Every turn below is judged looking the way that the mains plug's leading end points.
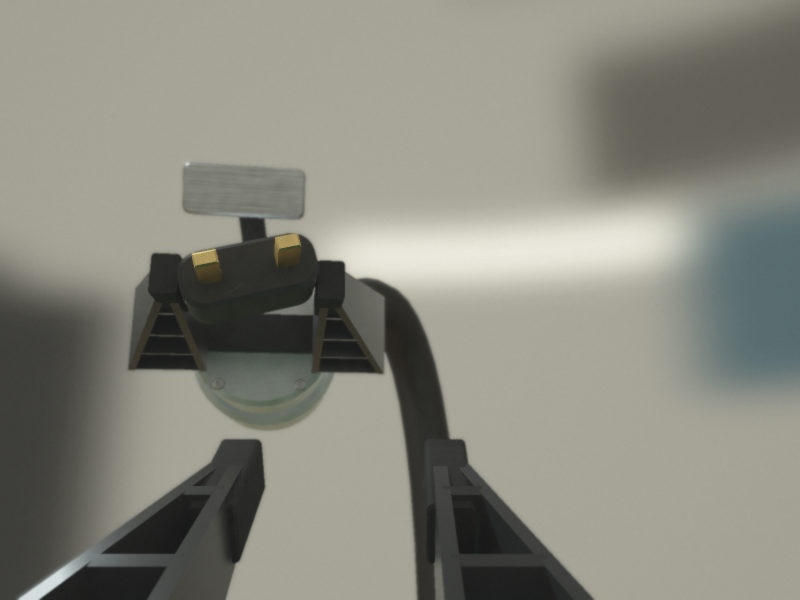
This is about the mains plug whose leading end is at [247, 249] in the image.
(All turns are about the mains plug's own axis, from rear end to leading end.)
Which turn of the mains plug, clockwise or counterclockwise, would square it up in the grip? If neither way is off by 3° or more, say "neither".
Counterclockwise

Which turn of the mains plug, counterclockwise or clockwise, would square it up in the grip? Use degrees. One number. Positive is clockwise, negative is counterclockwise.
-15

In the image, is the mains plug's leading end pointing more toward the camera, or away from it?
Toward
